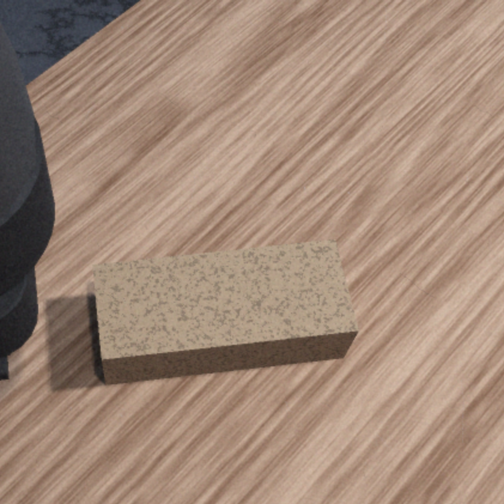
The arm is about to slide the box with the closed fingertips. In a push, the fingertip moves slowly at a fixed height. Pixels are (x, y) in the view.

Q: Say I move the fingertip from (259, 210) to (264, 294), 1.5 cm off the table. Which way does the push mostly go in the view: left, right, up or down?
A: down

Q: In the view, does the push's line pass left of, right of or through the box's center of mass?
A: Right of it

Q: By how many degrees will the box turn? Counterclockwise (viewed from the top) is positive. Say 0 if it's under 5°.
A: -20
